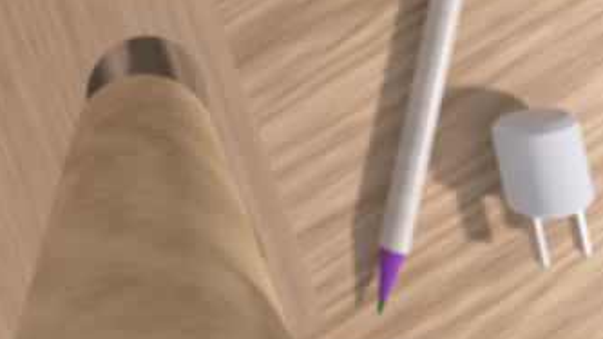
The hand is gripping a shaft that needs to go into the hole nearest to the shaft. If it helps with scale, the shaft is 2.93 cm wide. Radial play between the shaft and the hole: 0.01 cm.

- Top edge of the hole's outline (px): (146, 35)
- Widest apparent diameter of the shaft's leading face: 145 px
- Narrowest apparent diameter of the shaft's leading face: 143 px
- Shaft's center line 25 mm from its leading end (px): (145, 180)
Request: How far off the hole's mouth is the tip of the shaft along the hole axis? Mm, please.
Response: Hard to tell from nearly end-on: probably 20 to 45 mm. A side view would help.
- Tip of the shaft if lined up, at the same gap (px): (170, 128)
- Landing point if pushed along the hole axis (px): (124, 111)
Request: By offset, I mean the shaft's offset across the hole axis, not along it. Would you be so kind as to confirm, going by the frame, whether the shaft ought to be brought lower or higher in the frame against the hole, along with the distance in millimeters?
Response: Higher, 3.5 mm
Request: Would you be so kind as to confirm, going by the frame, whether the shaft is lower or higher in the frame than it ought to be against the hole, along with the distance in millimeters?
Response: Lower, 3.5 mm
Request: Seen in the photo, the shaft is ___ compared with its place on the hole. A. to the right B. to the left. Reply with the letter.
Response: B
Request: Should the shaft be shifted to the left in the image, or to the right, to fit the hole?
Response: It should be shifted to the right.
